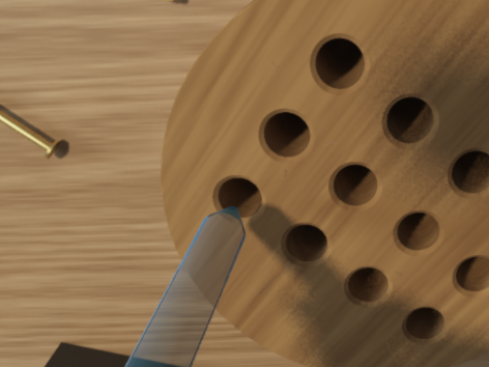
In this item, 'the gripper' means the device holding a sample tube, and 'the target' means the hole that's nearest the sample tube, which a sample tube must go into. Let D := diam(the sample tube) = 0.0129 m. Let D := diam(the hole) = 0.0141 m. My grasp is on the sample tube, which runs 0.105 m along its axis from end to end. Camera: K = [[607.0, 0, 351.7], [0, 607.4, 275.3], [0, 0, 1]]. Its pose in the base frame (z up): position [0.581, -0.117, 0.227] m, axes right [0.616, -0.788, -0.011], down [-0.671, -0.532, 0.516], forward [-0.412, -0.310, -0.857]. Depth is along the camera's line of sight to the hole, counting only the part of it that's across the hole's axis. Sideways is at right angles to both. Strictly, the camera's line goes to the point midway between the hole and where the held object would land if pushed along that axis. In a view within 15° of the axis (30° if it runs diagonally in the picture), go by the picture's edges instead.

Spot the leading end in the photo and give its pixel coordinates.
[233, 210]

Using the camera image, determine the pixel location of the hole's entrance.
[239, 200]

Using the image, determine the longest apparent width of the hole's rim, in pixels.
45 px

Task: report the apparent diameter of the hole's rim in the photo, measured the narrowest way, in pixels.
39 px

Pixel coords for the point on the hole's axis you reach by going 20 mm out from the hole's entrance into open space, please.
[227, 228]

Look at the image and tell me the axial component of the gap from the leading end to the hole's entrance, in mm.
9.9 mm

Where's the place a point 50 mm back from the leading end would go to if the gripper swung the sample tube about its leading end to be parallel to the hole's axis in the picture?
[195, 301]

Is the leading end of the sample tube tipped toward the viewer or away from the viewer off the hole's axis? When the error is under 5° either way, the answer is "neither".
Toward

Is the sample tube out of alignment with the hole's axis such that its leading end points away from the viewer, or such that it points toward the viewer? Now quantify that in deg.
Toward, 8°

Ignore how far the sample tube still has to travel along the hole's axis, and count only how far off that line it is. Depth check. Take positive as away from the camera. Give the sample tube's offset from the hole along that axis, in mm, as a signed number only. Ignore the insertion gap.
-0.8

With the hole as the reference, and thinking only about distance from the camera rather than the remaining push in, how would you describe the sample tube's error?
Closer to the camera than the target

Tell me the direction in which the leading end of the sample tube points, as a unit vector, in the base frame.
[0.14, 0.00, -0.99]

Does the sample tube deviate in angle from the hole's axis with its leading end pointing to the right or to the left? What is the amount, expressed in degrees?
Right, 1°

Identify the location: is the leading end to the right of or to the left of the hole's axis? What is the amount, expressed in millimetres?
Left, 0.4 mm

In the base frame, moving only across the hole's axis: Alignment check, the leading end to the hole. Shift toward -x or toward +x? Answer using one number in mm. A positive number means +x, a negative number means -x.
-0.7

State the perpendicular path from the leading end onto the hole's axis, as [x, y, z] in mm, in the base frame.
[-0.7, -0.6, 0.0]
